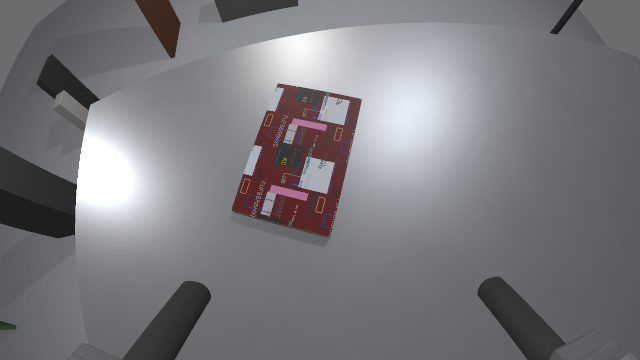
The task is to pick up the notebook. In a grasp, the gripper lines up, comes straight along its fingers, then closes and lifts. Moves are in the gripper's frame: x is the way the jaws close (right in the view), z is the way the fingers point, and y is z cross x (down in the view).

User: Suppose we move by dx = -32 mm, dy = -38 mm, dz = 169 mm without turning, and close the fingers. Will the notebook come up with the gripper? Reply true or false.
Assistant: false

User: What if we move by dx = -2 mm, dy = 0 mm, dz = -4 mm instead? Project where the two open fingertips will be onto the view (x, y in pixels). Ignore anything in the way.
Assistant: (204, 296) and (476, 293)

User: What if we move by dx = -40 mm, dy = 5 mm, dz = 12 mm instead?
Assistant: (152, 275) and (379, 291)

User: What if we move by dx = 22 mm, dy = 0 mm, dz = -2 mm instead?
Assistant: (265, 300) and (517, 282)

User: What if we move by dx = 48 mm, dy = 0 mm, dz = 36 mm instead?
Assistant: (332, 254) and (511, 243)

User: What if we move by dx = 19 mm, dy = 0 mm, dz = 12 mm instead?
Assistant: (263, 279) and (496, 268)

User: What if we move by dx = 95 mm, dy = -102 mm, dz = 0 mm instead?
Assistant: (469, 21) and (617, 78)

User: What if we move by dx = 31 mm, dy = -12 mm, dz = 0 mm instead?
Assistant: (287, 271) and (535, 253)

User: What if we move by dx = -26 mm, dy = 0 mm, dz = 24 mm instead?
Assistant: (183, 258) and (404, 265)
